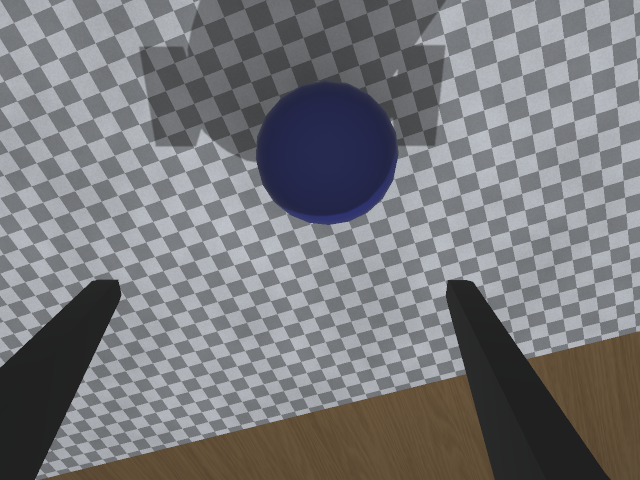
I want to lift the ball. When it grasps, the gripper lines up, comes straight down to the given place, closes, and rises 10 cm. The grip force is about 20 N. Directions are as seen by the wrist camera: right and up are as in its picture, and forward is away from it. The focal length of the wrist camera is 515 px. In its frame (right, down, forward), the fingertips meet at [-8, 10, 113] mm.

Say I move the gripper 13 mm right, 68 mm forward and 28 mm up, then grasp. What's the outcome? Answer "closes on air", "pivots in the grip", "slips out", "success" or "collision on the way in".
slips out
